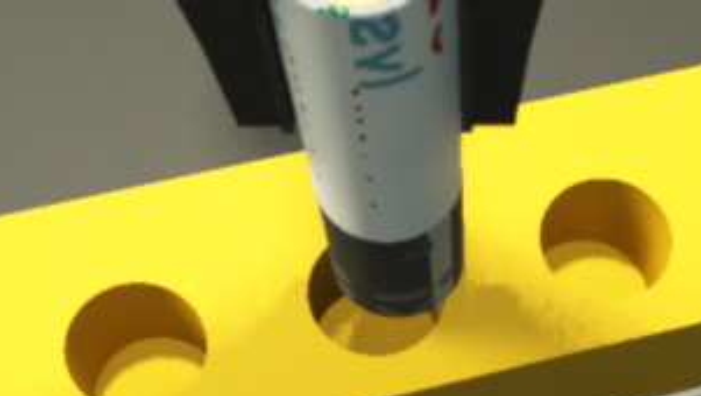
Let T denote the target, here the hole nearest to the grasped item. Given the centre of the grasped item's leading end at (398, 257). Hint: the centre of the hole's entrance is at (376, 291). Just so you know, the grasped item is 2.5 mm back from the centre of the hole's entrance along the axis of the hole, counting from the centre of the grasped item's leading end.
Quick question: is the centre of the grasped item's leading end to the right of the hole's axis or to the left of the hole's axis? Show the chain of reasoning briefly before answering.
Leading end at (398, 257), hole at (376, 291)
Gap along the axis ≈ 2.5 mm
Pushed straight in, it lands at (398, 265)
Its miss has a component of 22.4 px right
Scale that way ≈ 7.19 px/mm
Offset = 22.4 / 7.19 = 3.1 mm
Answer: right

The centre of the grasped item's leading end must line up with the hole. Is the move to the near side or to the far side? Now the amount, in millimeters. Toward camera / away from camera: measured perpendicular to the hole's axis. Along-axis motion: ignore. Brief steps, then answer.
Leading end at (398, 257), hole at (376, 291)
Gap along the axis ≈ 2.5 mm
Pushed straight in, it lands at (398, 265)
Its miss has a component of 26.0 px to the far side
Scale that way ≈ 6.6 px/mm
Offset = 26.0 / 6.6 = 3.9 mm
Answer: near side, 3.9 mm

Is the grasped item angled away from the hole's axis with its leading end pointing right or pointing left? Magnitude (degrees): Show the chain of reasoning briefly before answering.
Leading end at (398, 257)
50 mm back along its center line: (369, 30)
If it were straight, that would be at (402, 30)
The difference has a component of 33.0 px left
At about 9.9 px/mm, that's 33.0 / 9.9 = 3.3 mm
Its back end leans asin(3.3 / 50) = 4° that way, so its leading end points right
Answer: right, 4°

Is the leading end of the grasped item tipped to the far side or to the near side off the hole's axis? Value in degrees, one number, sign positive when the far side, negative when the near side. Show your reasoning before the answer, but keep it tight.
Leading end at (398, 257)
50 mm back along its center line: (369, 30)
If it were straight, that would be at (402, 30)
The difference has a component of 0.1 px to the near side
At about 8.64 px/mm, that's 0.1 / 8.64 = 0.0 mm
Its back end leans asin(0.0 / 50) = 0° that way
Answer: 0
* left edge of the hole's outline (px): (306, 290)
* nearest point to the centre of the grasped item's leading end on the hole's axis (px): (376, 283)
